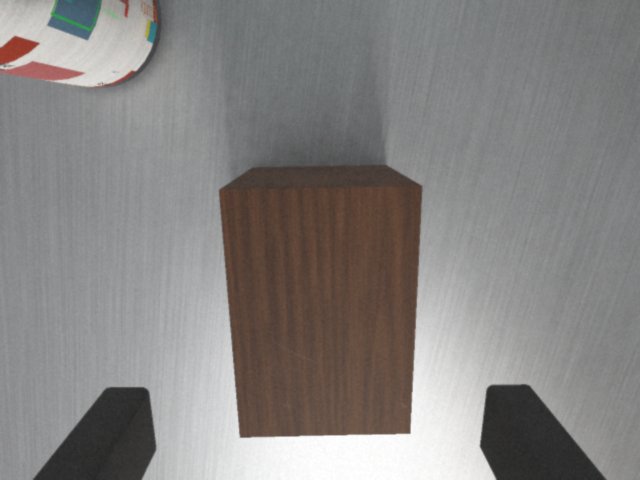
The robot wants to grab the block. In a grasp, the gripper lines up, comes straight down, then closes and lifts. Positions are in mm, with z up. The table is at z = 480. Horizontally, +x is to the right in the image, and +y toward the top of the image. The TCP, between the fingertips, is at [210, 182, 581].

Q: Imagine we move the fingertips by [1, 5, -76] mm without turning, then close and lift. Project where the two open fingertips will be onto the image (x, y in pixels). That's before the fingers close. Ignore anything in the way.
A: [229, 271] and [408, 270]

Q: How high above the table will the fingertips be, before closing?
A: 25 mm

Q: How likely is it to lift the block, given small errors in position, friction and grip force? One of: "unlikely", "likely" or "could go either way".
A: likely

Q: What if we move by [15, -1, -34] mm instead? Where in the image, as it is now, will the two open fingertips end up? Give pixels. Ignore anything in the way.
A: [252, 340] and [487, 339]

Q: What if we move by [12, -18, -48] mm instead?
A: [252, 367] and [458, 365]

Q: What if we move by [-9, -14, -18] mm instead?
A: [151, 418] and [415, 416]

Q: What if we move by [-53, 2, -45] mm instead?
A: [35, 315] and [255, 314]

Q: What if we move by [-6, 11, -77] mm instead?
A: [213, 255] and [392, 254]
